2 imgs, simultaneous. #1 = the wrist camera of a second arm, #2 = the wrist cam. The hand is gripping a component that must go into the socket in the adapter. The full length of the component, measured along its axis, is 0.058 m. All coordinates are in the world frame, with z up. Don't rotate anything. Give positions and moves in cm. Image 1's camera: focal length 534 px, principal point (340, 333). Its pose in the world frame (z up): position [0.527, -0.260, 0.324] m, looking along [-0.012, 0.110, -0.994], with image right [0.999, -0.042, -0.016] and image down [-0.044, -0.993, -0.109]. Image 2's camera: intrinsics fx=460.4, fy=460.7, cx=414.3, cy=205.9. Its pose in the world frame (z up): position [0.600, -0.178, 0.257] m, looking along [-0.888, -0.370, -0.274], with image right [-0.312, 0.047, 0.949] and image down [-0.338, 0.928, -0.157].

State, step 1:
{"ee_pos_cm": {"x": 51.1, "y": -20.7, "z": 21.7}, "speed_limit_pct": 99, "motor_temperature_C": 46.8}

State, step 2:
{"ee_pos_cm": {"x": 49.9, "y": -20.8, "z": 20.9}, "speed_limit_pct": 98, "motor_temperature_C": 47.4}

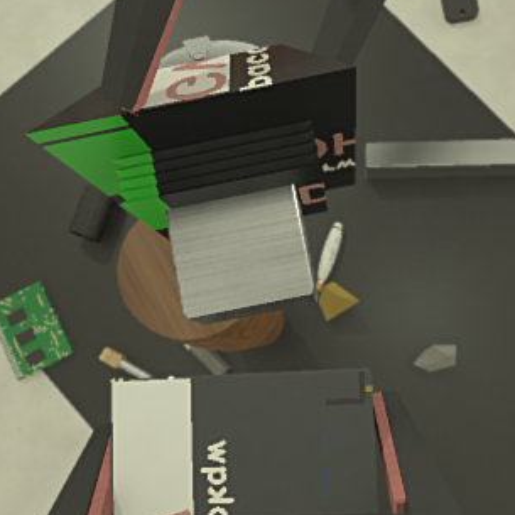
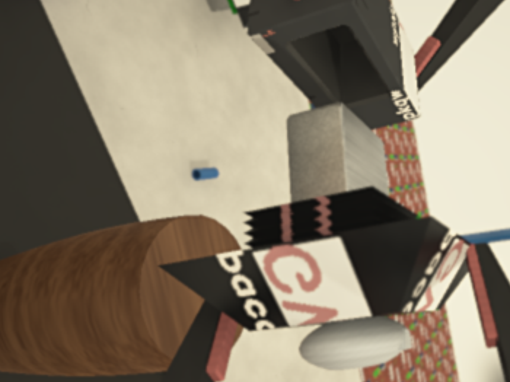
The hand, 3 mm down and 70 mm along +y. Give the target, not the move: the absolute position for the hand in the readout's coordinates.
{"x": 49.9, "y": -13.8, "z": 20.6}

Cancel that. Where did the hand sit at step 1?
{"x": 51.1, "y": -20.7, "z": 21.7}
